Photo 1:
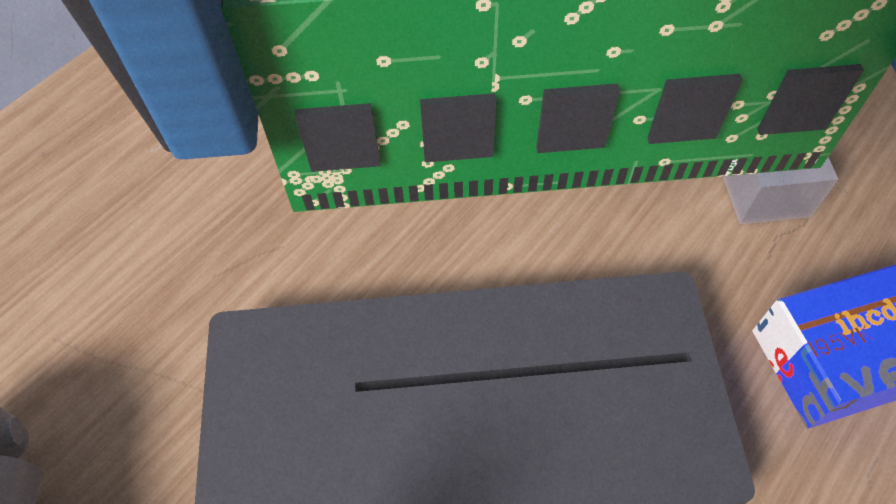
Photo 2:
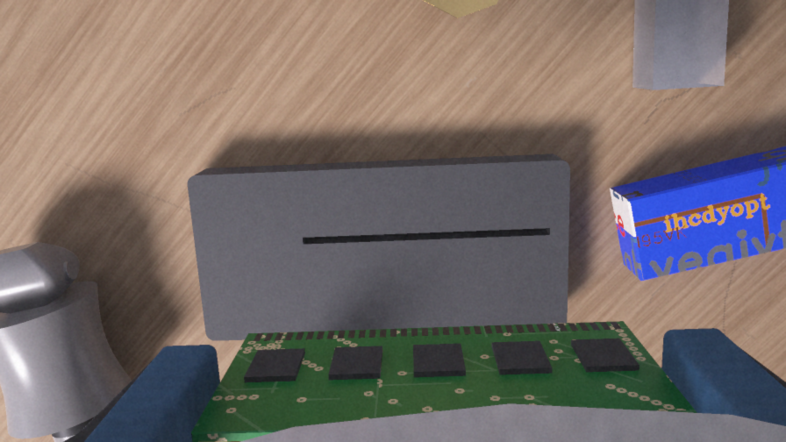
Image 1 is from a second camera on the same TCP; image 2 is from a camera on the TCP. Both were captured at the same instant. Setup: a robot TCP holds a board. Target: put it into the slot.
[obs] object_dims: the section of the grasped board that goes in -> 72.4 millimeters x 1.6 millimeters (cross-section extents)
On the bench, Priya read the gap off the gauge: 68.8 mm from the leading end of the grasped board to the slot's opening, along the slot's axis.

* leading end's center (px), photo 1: (558, 185)
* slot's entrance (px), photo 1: (524, 371)
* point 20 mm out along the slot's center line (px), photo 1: (531, 333)
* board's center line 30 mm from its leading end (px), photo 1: (590, 15)
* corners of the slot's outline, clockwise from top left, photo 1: (359, 382), (684, 352), (687, 361), (359, 391)
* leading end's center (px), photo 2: (434, 330)
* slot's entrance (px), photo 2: (425, 236)
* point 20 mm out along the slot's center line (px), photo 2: (427, 256)
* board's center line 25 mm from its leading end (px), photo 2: (439, 395)
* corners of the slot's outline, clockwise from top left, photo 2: (305, 237), (546, 228), (546, 235), (306, 244)
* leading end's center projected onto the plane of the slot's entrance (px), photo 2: (425, 236)
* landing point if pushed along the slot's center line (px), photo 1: (524, 371)
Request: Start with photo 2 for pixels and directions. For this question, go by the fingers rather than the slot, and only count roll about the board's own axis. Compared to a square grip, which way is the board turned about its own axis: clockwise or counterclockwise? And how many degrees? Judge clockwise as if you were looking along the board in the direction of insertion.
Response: 0.0°
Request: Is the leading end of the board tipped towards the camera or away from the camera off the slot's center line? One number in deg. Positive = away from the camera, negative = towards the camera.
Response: 0.0
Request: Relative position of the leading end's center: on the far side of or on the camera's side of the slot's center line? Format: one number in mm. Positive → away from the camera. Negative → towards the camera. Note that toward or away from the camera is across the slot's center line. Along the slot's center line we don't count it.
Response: 0.0
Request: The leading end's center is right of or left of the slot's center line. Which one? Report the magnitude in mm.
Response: 0.0 mm
